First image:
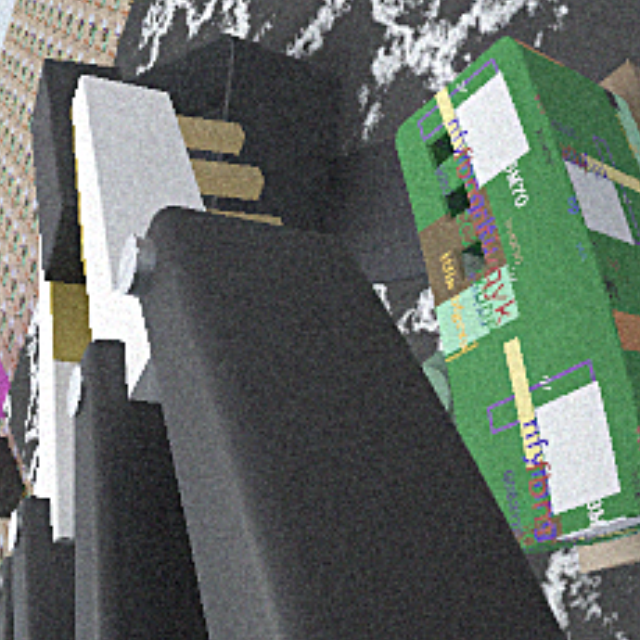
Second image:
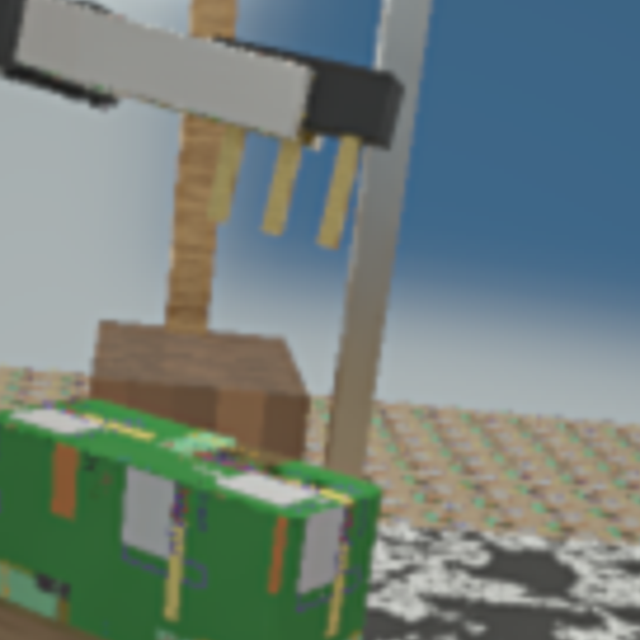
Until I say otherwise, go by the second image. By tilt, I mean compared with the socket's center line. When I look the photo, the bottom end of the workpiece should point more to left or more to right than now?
right

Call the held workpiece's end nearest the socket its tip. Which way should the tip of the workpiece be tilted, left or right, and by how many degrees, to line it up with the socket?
Right, 7 degrees

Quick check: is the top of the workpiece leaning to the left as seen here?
No.

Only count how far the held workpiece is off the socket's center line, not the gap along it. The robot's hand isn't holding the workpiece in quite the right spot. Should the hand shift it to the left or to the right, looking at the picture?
It should shift it to the right.

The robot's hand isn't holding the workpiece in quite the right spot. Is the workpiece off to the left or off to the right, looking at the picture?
It's off to the left.

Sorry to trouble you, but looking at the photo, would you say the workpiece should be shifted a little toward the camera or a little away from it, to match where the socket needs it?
toward

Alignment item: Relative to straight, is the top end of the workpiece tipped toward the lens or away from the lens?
The top end is tipped 9° away from the lens.
